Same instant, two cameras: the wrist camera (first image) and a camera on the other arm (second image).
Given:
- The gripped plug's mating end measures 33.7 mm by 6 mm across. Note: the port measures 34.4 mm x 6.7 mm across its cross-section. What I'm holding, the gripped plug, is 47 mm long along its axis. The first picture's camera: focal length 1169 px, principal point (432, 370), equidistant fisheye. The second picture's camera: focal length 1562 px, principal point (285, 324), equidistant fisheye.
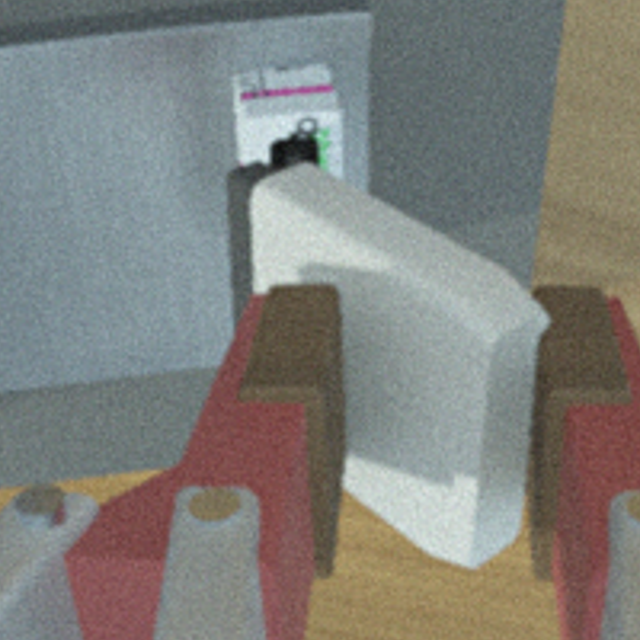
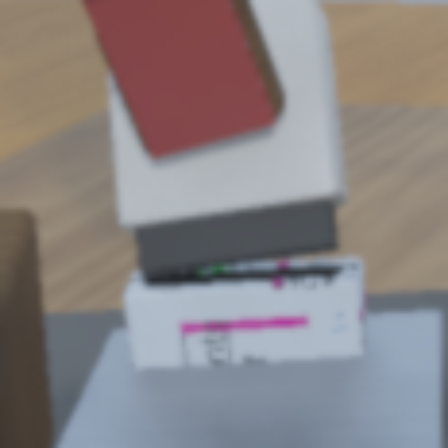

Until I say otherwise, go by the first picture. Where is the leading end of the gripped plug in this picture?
(247, 275)
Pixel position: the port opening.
(296, 243)
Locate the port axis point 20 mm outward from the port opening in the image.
(319, 337)
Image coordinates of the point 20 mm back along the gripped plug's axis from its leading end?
(346, 342)
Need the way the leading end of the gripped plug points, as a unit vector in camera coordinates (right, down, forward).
[-0.71, -0.46, 0.54]
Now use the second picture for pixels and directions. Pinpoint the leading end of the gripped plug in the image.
(238, 261)
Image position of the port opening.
(243, 276)
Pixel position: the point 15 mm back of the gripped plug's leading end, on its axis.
(230, 175)
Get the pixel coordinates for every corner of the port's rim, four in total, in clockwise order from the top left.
(148, 275), (343, 263), (341, 276), (142, 289)
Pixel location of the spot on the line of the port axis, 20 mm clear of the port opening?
(230, 165)
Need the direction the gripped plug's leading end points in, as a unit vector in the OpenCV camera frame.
[0.10, 0.98, -0.17]
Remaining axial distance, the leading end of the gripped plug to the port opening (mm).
5.3 mm
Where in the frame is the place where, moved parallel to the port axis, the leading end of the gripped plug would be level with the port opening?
(242, 291)
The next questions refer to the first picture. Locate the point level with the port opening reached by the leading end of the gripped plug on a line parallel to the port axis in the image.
(243, 252)
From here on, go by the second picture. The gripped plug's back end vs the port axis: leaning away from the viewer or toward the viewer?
Away
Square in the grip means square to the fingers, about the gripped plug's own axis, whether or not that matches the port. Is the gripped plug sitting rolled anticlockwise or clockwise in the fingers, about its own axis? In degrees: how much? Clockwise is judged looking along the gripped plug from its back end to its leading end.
4° clockwise
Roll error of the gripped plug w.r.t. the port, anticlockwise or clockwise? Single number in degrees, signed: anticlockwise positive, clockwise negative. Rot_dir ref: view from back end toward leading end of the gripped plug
-3
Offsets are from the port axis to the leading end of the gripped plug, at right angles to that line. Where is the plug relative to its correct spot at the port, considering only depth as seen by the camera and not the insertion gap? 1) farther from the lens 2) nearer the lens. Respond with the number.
2
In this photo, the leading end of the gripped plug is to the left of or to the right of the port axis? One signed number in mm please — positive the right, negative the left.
-0.5
